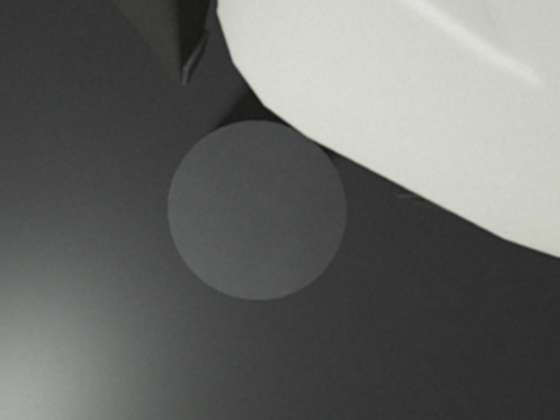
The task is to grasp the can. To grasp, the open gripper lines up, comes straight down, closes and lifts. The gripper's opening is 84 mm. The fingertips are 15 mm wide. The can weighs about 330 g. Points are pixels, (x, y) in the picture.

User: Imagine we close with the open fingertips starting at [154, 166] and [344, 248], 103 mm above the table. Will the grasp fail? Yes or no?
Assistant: No
